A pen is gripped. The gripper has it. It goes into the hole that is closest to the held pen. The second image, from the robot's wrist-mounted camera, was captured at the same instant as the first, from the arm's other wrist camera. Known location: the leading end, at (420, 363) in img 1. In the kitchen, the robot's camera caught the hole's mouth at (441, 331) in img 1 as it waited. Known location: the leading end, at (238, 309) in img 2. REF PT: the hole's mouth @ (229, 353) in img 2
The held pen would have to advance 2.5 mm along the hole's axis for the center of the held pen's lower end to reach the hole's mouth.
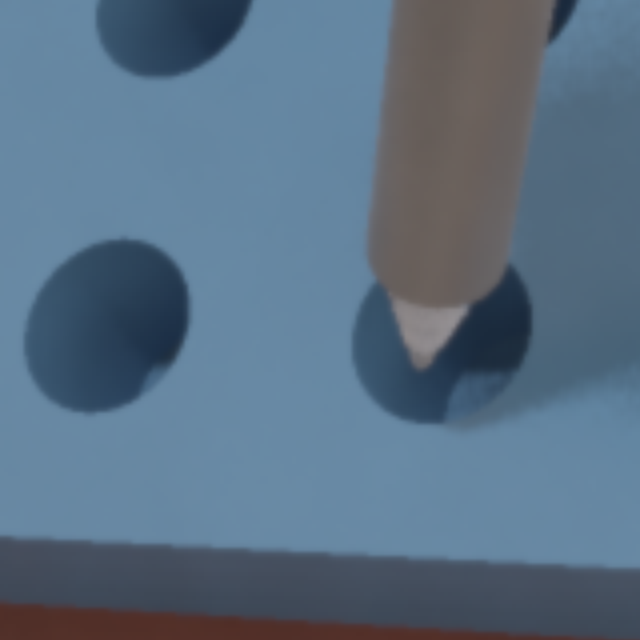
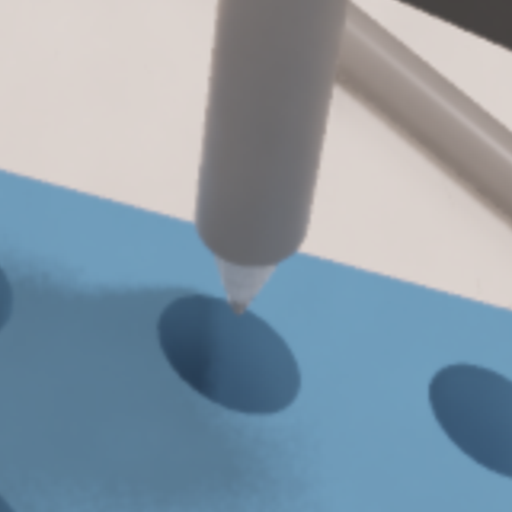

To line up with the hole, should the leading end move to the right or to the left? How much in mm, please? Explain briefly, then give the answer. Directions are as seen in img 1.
Leading end at (420, 363), hole at (441, 331)
Gap along the axis ≈ 2.5 mm
Pushed straight in, it lands at (432, 374)
Its miss has a component of 8.9 px to the left
Scale that way ≈ 12.05 px/mm
Offset = 8.9 / 12.05 = 0.7 mm
Answer: 0.7 mm right
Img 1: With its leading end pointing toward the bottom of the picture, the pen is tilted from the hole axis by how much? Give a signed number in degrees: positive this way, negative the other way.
11
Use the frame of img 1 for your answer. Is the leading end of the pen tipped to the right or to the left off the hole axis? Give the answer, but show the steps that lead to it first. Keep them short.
Leading end at (420, 363)
30 mm back along its center line: (453, 135)
If it were straight, that would be at (262, 217)
The difference has a component of 172.0 px to the right
At about 13.57 px/mm, that's 172.0 / 13.57 = 12.7 mm
Its tail end leans asin(12.7 / 30) = 25° that way, so its leading end points to the left
Answer: Left
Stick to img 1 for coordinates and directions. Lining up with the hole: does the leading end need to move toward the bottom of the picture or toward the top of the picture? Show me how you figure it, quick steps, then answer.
Leading end at (420, 363), hole at (441, 331)
Gap along the axis ≈ 2.5 mm
Pushed straight in, it lands at (432, 374)
Its miss has a component of 41.7 px toward the bottom of the picture
Scale that way ≈ 12.06 px/mm
Offset = 41.7 / 12.06 = 3.5 mm
Answer: Up
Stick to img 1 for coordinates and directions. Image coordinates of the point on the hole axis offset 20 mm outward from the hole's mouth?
(343, 236)
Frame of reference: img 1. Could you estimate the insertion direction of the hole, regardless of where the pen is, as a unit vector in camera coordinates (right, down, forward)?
[0.34, 0.45, 0.82]
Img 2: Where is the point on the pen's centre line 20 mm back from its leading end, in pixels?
(255, 193)
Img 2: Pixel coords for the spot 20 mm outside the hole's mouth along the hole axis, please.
(325, 205)
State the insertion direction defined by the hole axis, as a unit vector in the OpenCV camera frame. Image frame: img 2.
[-0.45, 0.76, 0.47]
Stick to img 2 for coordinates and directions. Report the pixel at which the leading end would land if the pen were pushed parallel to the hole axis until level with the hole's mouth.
(227, 327)
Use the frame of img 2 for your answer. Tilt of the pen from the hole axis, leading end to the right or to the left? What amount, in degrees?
12 deg right
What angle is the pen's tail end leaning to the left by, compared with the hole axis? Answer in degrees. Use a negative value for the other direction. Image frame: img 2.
12
